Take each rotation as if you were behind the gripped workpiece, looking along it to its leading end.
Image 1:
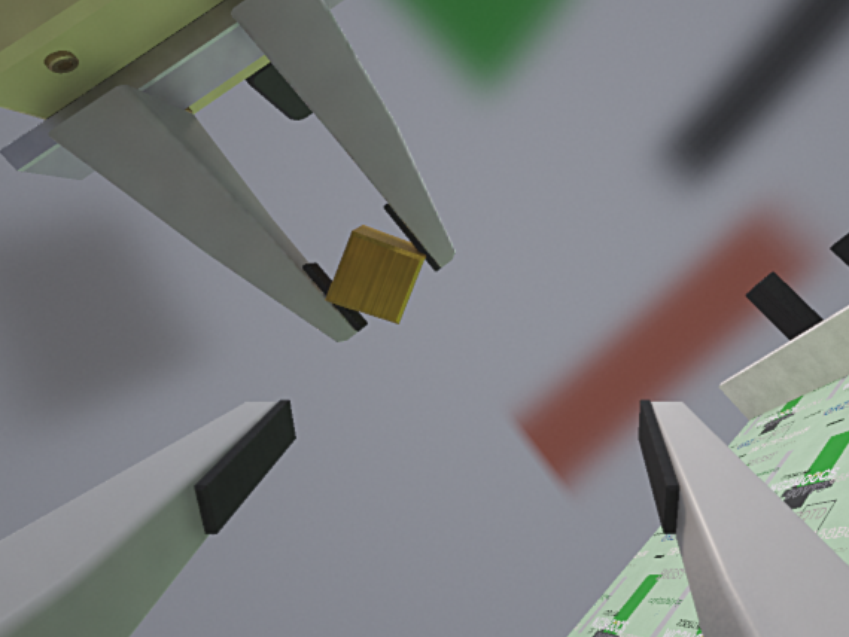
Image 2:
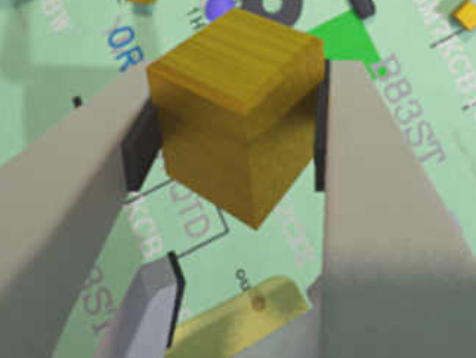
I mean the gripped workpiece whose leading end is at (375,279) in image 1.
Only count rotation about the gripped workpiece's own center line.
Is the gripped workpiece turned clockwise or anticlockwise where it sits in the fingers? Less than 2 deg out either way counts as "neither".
clockwise
